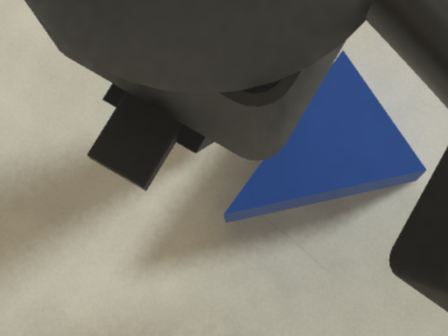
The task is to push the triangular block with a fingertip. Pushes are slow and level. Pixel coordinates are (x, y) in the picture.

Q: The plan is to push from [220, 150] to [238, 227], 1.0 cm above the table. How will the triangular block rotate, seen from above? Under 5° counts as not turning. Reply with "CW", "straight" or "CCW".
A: CCW
